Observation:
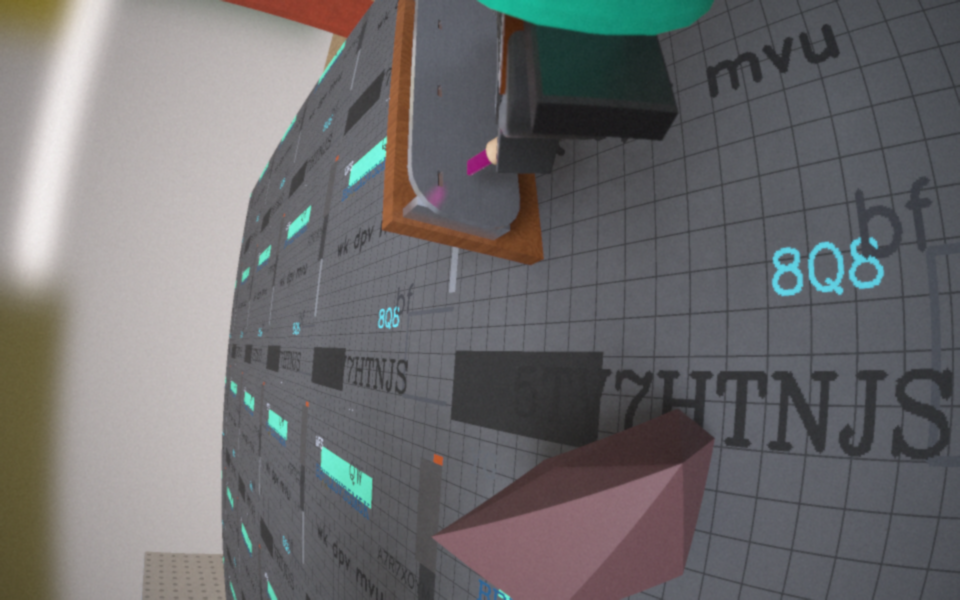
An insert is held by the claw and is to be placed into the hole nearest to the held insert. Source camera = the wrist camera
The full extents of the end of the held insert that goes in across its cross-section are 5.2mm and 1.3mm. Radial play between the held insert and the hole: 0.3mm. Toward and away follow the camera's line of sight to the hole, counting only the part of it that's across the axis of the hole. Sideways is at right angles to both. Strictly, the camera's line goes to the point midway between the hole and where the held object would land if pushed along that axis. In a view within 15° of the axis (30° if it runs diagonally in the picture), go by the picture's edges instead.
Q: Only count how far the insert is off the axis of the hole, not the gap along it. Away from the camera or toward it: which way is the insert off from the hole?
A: away
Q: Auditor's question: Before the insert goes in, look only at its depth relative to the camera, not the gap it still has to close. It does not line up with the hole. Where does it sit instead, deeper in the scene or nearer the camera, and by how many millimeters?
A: Deeper in the scene, 5.1 mm
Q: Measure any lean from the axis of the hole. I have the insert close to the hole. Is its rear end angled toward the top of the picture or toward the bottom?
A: Bottom
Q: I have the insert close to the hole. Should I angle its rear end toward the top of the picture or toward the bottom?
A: Top
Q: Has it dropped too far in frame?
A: Yes
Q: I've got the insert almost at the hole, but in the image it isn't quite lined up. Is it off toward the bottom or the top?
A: bottom
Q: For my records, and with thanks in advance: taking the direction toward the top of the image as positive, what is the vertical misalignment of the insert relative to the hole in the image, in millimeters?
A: -3.2 mm
